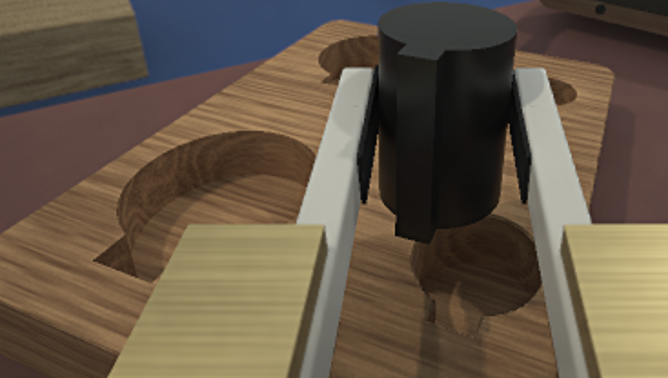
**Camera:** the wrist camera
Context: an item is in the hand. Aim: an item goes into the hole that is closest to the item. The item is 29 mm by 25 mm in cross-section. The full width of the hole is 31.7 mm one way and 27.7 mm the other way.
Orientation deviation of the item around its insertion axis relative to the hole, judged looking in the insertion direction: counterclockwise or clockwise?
counterclockwise
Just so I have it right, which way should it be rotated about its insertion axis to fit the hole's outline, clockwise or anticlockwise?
Clockwise
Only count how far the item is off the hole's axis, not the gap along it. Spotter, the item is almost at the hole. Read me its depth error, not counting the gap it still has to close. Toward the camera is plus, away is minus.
-3 mm
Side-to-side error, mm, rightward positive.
-9 mm
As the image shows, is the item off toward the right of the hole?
No
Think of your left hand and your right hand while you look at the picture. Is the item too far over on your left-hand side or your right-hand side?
It's too far over on the left-hand side.
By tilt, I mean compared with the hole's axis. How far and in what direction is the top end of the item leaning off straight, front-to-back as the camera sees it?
2° away from the camera
